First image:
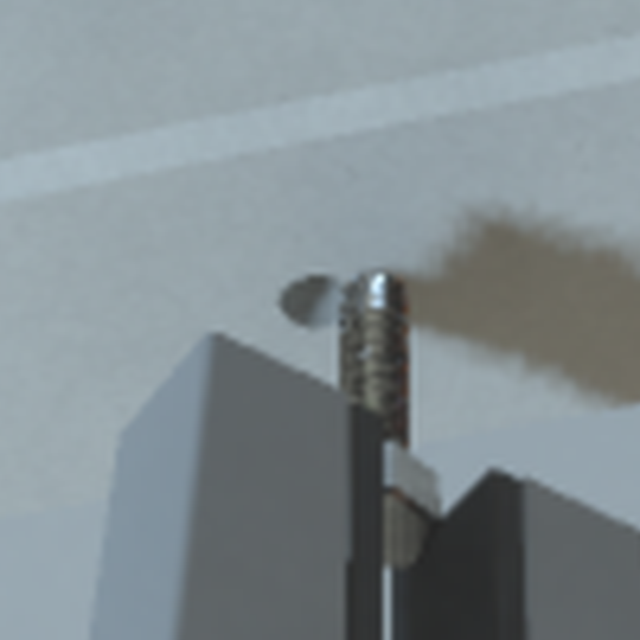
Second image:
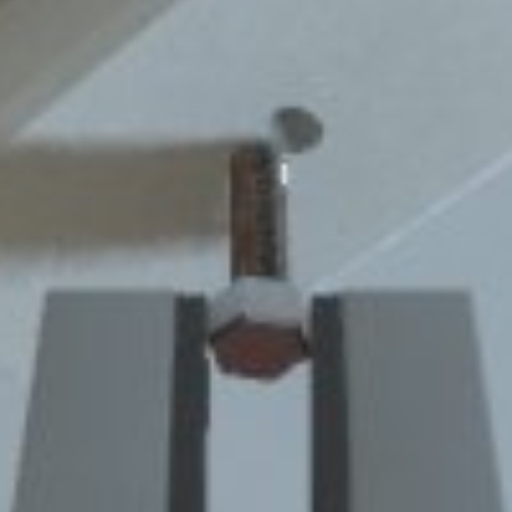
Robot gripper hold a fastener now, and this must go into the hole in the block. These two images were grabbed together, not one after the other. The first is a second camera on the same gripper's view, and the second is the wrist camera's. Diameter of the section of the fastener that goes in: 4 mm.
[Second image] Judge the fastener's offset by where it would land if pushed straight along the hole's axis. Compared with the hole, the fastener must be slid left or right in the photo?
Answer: Right
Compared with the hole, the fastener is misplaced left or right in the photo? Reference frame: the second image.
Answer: Left
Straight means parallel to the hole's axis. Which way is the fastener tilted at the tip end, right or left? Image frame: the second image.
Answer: Left
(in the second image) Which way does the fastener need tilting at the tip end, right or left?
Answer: Right
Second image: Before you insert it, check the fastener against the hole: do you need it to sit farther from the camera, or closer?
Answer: Closer
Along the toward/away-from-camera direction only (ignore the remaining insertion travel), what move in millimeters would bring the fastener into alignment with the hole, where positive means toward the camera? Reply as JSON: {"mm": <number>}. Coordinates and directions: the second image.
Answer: {"mm": 3}
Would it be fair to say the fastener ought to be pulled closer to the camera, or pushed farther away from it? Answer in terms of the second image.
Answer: pulled
